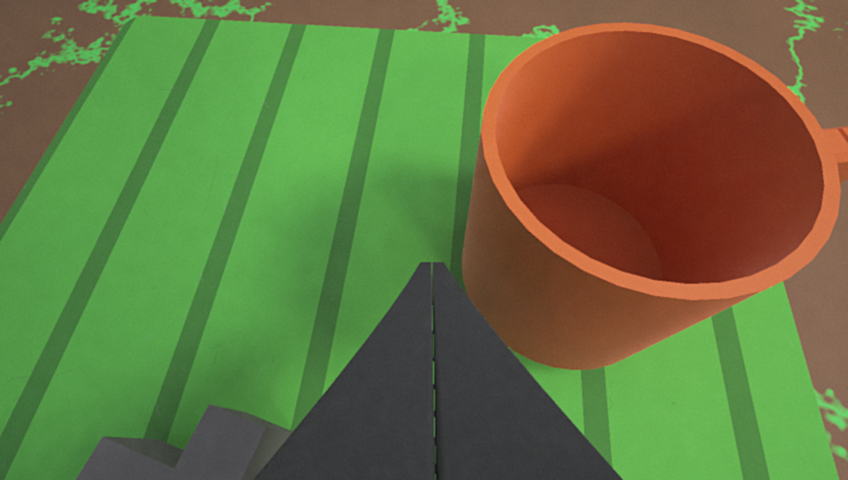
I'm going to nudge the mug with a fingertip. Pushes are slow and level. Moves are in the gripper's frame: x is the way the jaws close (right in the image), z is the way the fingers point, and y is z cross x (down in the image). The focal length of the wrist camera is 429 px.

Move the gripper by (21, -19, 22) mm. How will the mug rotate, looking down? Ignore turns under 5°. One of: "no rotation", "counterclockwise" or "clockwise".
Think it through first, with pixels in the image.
The push goes from (432, 285) to (504, 187).
In the image, it goes mostly up.
The center of mass is at (604, 226). Projected to the push's height, it's at (644, 173).
The push's line passes left of the center of mass.
Pushing up, left of the center of mass, turns it clockwise.
Answer: clockwise

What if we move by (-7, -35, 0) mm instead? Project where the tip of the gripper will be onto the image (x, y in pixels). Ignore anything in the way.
(399, 150)

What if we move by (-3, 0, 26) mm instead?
(420, 244)

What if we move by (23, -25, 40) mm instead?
(501, 155)

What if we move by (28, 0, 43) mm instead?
(511, 224)

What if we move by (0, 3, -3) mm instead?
(432, 304)

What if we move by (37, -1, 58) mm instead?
(527, 209)

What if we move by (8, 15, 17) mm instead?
(459, 301)
